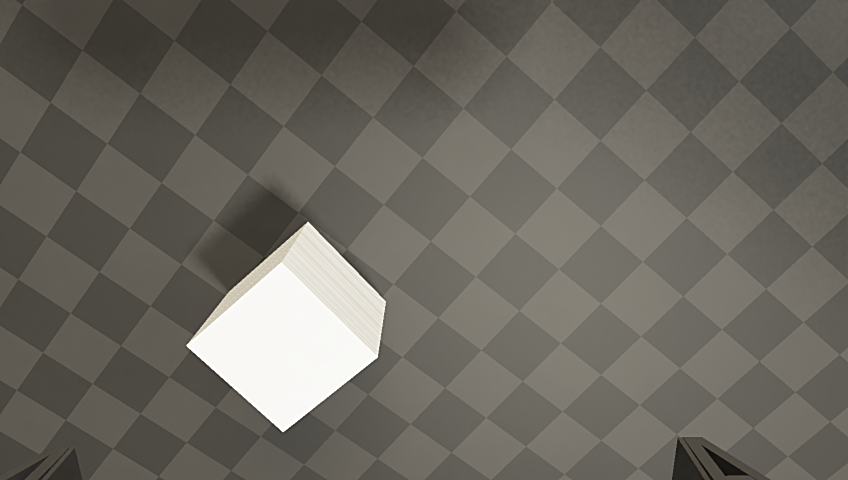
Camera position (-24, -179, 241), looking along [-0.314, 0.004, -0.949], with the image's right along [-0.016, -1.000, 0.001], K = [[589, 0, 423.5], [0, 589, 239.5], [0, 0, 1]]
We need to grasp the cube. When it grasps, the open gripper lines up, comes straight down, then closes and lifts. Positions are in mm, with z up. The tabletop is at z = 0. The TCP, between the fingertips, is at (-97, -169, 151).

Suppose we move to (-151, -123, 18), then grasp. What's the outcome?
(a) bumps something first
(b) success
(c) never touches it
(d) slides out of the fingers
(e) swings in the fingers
d
